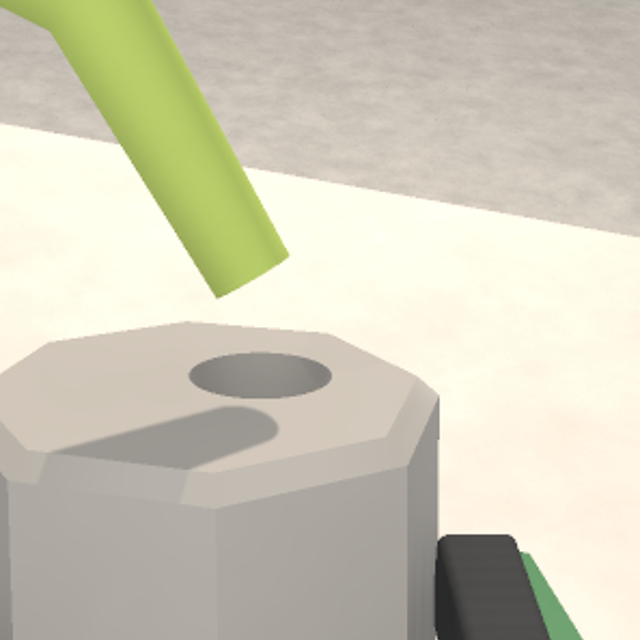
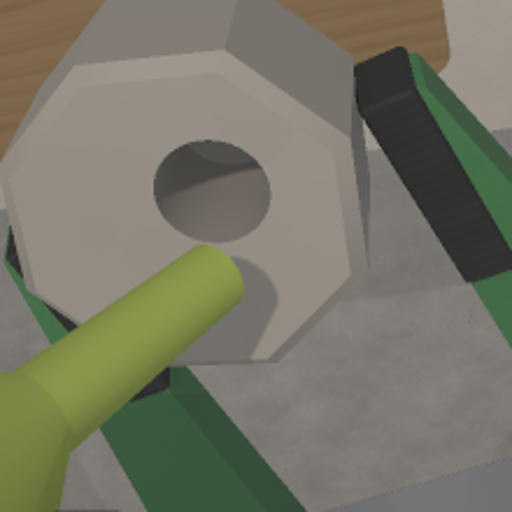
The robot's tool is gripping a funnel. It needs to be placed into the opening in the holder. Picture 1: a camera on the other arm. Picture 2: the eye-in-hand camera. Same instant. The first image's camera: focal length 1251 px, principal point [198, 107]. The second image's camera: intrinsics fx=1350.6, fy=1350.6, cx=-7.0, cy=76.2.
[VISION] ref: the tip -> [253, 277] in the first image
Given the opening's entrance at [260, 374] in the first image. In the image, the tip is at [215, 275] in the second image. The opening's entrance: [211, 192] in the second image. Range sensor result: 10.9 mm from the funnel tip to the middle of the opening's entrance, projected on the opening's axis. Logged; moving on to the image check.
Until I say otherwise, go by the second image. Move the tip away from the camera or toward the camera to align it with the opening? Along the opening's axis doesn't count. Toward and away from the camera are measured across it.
Toward

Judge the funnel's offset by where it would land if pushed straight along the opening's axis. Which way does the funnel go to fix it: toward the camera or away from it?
Toward the camera, 4 mm.

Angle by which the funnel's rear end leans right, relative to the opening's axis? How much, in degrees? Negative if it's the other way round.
-30

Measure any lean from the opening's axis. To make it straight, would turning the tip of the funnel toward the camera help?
No
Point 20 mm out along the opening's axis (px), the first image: [258, 171]
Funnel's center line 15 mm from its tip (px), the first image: [171, 137]
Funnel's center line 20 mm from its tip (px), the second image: [98, 367]
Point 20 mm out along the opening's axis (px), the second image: [190, 282]
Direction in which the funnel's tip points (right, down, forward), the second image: [0.71, -0.39, 0.59]
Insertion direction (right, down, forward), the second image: [0.25, -0.40, 0.88]
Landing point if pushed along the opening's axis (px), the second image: [225, 227]
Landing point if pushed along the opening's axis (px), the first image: [254, 391]

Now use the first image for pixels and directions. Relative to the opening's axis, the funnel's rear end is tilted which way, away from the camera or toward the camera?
Away

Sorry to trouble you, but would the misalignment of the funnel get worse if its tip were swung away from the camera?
No
